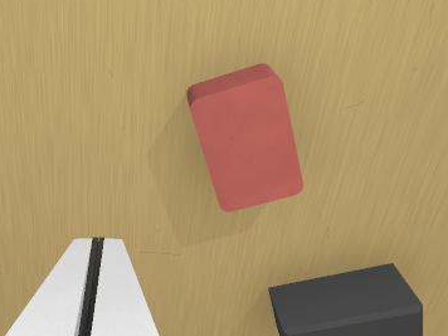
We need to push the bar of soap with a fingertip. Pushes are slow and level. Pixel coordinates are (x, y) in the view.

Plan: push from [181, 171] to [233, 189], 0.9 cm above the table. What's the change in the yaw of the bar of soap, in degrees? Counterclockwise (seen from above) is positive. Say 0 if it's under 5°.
24
